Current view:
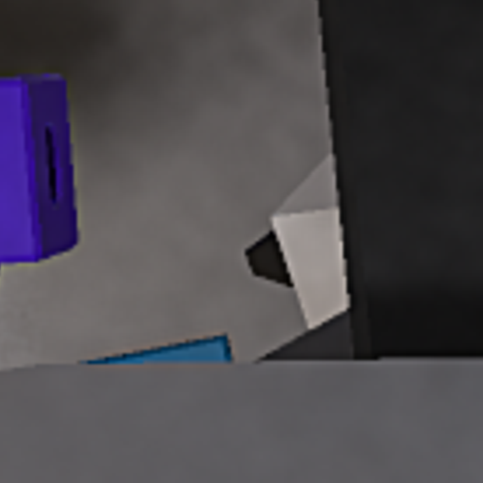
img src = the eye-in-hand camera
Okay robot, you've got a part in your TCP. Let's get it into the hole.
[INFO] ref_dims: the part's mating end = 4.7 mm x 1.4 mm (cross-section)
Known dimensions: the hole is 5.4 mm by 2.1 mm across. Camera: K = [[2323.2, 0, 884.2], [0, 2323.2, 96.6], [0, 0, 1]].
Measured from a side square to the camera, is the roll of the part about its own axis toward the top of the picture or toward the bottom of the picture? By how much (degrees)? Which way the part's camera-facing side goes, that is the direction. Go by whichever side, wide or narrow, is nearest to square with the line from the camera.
Down, 23°
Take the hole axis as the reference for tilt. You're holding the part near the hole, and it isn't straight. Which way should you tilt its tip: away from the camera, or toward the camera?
toward
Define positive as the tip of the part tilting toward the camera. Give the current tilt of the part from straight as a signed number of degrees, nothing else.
-16
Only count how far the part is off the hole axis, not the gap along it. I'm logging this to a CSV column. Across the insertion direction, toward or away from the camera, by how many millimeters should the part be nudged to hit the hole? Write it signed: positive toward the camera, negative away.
8.9
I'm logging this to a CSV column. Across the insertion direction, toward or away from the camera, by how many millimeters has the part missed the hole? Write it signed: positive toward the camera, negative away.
-8.9
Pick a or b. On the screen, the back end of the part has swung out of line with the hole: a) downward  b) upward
b
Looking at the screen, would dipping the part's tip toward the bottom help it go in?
No
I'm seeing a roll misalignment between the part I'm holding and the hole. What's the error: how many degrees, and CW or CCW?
19° CCW
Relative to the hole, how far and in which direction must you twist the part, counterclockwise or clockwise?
Twist it 19° clockwise.
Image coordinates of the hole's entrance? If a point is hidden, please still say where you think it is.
(54, 165)
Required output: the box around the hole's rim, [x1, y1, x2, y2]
[47, 126, 60, 204]
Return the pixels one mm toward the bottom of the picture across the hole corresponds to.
14.6
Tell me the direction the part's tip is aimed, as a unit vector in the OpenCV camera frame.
[-0.96, 0.14, 0.23]
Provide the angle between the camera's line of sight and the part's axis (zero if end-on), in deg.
61°
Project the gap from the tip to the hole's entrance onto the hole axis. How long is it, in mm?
10.8 mm
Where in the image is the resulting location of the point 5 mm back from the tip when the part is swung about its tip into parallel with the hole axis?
(320, 257)
